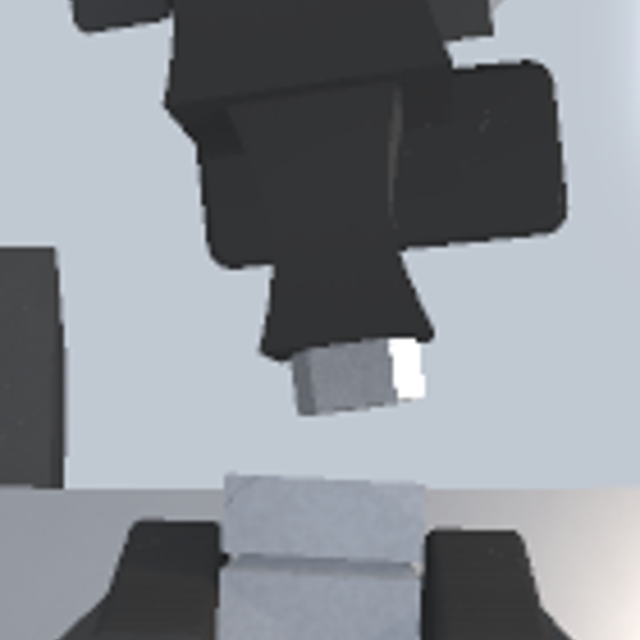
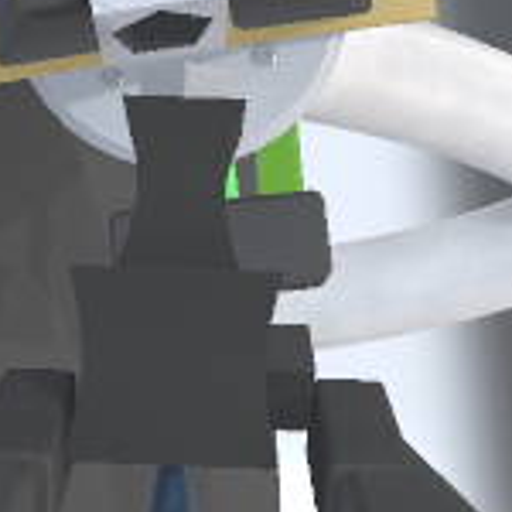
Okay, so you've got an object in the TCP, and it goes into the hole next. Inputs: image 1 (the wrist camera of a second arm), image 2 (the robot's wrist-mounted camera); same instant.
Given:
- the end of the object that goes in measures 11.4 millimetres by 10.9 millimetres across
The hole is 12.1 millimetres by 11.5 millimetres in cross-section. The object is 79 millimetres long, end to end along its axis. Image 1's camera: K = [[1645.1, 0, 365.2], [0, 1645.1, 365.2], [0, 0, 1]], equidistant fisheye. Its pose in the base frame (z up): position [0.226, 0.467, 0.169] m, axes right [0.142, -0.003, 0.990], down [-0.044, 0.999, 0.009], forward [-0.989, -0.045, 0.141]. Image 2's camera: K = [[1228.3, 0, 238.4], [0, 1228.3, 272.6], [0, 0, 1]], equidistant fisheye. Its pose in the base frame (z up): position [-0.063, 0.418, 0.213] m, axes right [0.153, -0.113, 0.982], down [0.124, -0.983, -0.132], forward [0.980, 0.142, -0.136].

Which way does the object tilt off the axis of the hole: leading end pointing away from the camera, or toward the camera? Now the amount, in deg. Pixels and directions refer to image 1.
away, 3 degrees
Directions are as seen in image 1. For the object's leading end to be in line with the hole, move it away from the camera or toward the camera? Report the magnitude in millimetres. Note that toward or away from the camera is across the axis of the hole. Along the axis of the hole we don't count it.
toward, 1 mm
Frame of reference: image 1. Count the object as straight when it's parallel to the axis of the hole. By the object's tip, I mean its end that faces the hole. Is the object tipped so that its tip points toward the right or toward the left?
Its tip points toward the right.
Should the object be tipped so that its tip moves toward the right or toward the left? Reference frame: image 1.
Its tip should move toward the left.
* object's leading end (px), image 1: (360, 407)
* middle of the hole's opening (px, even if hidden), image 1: (331, 483)
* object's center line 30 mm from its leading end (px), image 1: (313, 75)
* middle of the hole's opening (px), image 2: (162, 32)
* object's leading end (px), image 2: (186, 76)
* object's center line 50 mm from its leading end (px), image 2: (171, 480)
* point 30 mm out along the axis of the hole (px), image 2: (198, 258)
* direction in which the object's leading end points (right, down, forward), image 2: [0.03, -0.99, 0.15]
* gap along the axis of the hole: 7 mm
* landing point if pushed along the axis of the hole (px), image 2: (178, 27)
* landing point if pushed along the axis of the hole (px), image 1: (356, 484)
